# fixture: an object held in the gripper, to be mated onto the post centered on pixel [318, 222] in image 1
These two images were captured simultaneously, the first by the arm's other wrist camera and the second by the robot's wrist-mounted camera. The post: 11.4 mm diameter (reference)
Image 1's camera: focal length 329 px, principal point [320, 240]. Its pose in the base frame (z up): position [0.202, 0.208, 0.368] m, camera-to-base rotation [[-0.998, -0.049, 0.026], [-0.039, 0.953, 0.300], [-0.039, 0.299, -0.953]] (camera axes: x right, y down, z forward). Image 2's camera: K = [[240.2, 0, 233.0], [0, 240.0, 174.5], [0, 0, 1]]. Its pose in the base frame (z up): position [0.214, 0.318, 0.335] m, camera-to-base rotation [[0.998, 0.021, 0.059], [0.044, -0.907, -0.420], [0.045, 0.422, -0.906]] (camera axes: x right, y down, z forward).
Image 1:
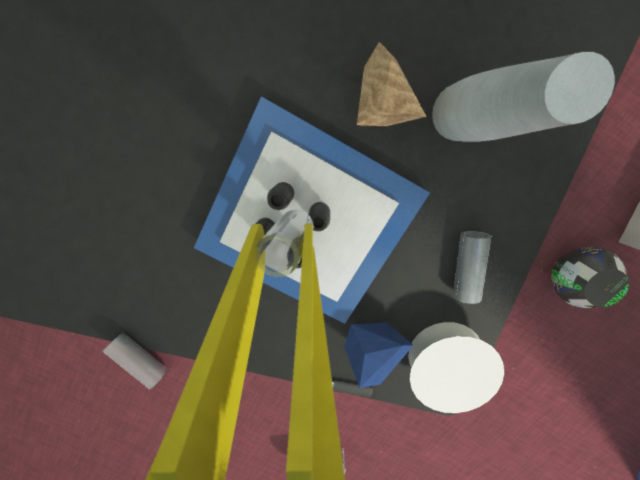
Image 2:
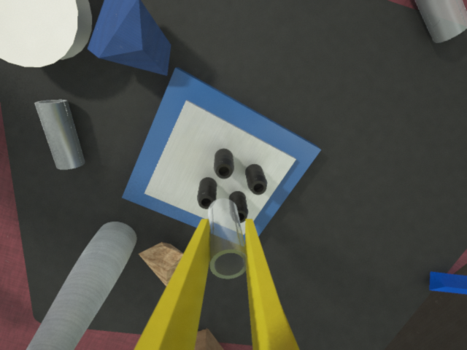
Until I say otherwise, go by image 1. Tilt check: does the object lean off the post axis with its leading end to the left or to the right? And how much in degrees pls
4° right
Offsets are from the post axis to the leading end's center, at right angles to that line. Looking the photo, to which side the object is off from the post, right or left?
Left
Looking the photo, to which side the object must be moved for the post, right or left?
Right
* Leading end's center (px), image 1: [296, 226]
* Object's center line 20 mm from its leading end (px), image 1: [287, 239]
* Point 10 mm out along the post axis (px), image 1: [316, 228]
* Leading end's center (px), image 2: [222, 210]
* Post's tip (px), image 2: [206, 202]
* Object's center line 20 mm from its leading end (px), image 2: [225, 234]
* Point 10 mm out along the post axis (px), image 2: [205, 212]
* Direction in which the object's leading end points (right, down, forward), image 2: [-0.11, -0.42, 0.90]
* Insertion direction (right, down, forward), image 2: [-0.04, -0.42, 0.91]
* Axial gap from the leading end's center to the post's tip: 8.1 mm
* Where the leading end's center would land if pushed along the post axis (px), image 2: [222, 202]
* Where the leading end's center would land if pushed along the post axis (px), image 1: [298, 221]
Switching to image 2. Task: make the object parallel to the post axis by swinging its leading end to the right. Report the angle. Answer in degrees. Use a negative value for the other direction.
4
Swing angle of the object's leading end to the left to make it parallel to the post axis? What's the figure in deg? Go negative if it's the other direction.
-4
